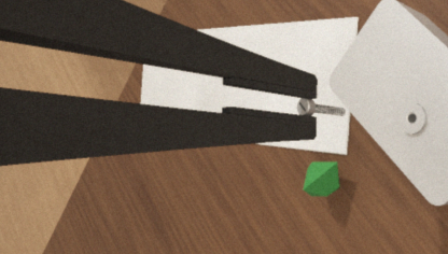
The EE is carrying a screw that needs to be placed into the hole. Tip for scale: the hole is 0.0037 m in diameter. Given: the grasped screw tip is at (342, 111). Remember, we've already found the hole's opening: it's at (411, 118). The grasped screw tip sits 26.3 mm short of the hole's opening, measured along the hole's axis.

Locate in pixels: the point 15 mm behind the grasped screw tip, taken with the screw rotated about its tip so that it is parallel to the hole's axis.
(312, 107)
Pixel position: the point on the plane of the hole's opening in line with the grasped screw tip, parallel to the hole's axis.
(386, 118)
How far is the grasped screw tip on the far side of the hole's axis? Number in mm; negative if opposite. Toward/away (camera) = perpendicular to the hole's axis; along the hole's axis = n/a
11.2
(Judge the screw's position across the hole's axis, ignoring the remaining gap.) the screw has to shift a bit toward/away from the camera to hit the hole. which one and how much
toward, 11.2 mm
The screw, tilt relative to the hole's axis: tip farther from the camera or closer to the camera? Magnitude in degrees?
Closer, 4 degrees
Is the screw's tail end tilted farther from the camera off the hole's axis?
Yes
